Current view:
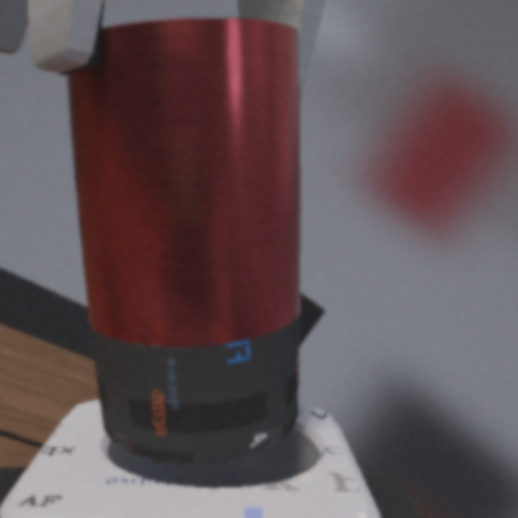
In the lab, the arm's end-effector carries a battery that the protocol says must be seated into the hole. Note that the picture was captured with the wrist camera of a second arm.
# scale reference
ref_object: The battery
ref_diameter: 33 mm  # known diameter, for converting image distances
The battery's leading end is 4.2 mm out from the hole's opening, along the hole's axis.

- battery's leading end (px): [200, 413]
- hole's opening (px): [213, 440]
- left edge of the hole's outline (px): [108, 438]
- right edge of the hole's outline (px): [318, 442]
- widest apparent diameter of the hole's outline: 213 px
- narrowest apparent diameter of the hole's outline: 77 px
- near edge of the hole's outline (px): [213, 485]
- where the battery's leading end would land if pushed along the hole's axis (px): [199, 436]
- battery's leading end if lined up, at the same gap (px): [213, 417]
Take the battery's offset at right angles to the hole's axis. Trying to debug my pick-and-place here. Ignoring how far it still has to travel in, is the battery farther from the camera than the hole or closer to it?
Farther
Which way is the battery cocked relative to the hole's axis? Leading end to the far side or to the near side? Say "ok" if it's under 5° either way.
far side
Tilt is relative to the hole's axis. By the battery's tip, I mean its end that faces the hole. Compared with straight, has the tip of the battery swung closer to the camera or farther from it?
farther
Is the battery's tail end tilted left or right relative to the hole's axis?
left
